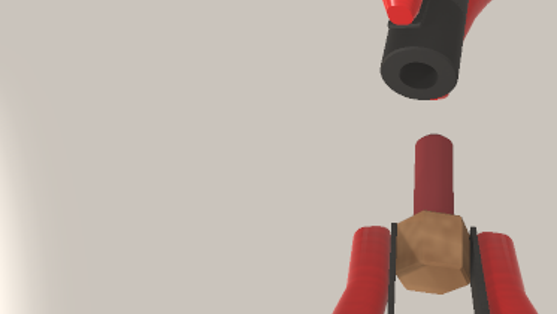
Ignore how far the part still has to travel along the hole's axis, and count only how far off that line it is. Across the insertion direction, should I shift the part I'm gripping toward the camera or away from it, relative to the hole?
I should shift it toward the camera.

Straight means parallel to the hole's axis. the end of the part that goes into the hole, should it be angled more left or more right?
right

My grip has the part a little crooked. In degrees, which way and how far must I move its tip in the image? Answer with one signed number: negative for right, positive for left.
-6°

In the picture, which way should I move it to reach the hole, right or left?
left

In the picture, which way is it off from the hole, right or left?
right

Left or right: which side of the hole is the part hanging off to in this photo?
right
